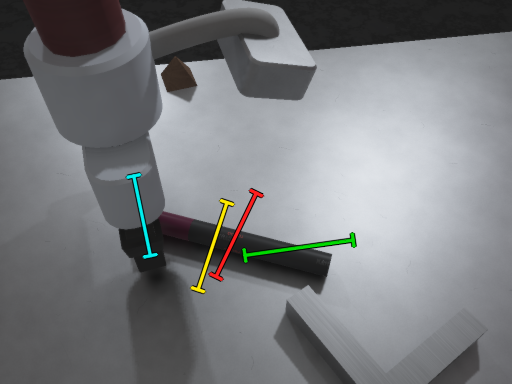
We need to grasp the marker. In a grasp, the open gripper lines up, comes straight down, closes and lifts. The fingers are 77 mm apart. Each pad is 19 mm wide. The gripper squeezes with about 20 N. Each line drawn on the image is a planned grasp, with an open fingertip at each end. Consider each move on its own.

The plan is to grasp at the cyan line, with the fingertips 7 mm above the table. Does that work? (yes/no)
no

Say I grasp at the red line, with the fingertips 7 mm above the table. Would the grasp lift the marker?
Yes
